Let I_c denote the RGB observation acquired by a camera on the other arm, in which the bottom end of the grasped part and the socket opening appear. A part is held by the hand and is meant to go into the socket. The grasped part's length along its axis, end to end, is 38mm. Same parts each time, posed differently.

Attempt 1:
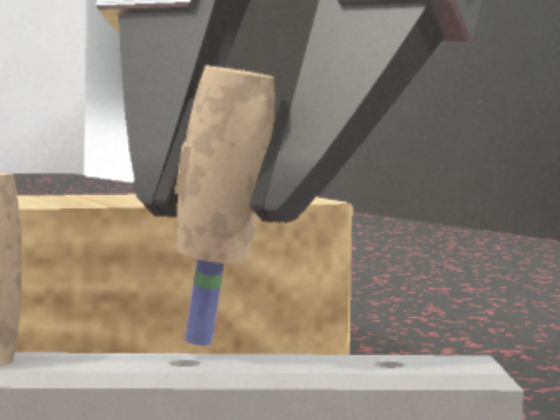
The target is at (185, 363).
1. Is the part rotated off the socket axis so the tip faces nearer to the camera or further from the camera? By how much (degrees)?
4.6 degrees further
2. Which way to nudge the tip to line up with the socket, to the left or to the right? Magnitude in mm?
1.8 mm left
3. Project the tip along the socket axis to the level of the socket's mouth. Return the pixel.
(197, 358)
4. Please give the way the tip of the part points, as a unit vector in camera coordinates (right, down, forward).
[-0.16, 0.98, 0.13]

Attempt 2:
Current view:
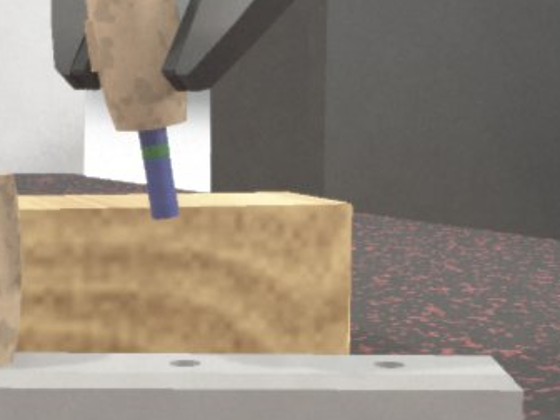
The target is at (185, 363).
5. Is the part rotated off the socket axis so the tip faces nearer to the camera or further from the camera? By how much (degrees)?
6.3 degrees further
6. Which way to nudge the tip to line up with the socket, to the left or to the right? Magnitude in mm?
2.8 mm right
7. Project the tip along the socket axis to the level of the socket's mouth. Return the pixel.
(164, 364)
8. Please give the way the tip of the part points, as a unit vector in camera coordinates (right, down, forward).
[0.13, 0.97, 0.19]

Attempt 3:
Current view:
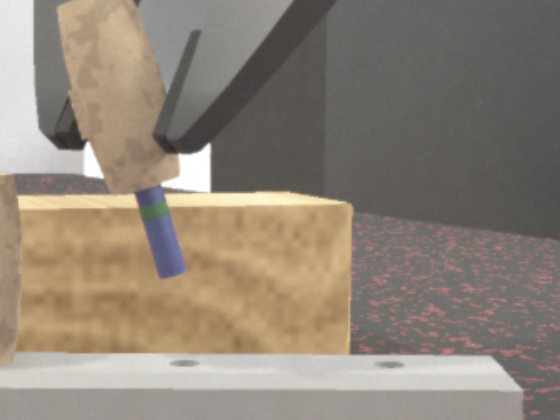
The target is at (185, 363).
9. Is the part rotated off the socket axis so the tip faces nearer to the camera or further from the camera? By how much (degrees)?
0.7 degrees further
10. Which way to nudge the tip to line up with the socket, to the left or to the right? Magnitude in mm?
1.7 mm right
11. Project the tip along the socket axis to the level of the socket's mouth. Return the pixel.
(172, 366)
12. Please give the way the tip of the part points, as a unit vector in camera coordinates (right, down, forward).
[0.26, 0.96, 0.11]

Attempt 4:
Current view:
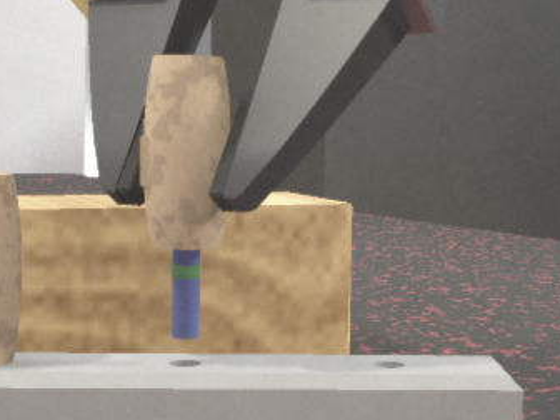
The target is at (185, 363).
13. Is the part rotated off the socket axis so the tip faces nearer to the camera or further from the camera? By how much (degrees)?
0.0 degrees
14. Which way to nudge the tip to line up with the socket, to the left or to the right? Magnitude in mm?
0.0 mm
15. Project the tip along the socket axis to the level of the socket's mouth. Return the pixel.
(185, 363)
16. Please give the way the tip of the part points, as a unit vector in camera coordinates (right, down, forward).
[-0.02, 1.00, 0.07]

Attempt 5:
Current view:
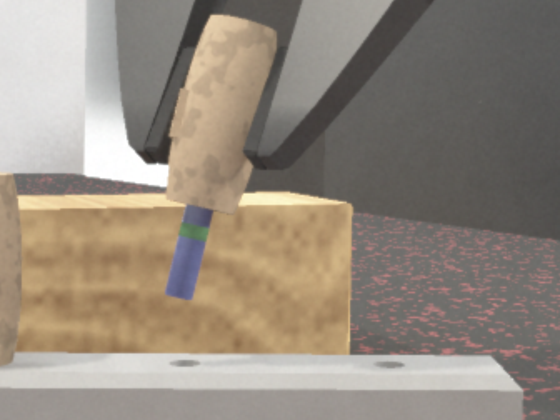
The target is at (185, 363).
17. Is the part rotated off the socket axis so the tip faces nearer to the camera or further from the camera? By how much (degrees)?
5.4 degrees nearer
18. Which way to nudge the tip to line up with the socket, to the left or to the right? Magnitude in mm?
1.0 mm right
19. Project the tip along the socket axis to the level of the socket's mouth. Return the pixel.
(177, 365)
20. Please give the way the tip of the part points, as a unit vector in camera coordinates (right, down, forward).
[-0.23, 0.97, -0.05]

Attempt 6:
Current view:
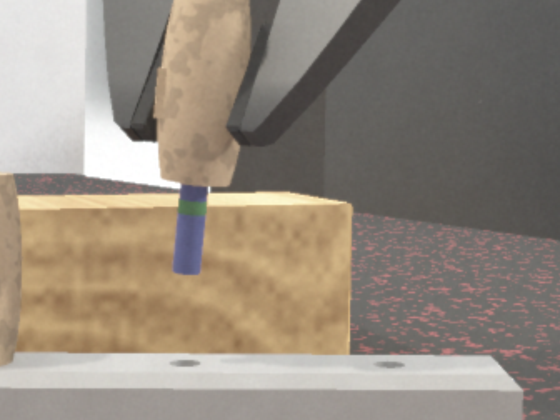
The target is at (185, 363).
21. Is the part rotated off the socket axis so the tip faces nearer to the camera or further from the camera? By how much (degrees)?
3.0 degrees further
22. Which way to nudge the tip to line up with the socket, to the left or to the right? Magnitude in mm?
0.0 mm
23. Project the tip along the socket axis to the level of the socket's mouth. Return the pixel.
(185, 363)
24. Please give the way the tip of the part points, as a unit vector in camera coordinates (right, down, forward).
[-0.11, 0.99, 0.11]

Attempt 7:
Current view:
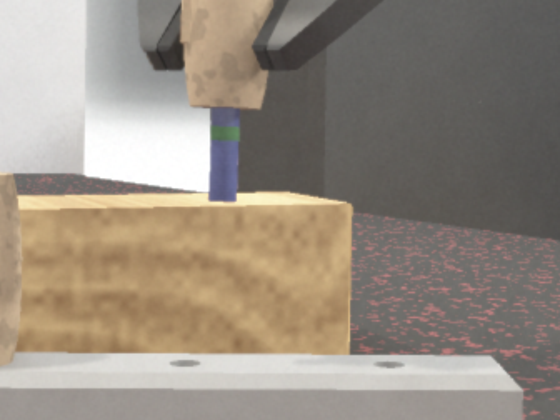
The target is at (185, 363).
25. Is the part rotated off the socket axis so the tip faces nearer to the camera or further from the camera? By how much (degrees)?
1.8 degrees nearer
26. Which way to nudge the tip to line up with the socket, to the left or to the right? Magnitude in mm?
4.7 mm left
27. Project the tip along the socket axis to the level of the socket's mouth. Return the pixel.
(220, 367)
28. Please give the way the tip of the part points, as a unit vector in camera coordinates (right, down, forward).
[-0.04, 1.00, 0.03]

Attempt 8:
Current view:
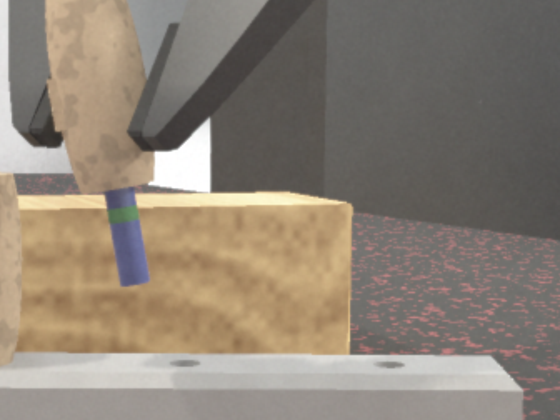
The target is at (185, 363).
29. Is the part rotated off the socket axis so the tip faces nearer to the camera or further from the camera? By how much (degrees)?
1.9 degrees nearer
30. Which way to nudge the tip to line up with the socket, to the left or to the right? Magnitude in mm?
6.6 mm right
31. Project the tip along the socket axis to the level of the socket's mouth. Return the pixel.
(134, 377)
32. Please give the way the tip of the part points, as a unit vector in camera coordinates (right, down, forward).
[0.16, 0.98, 0.06]
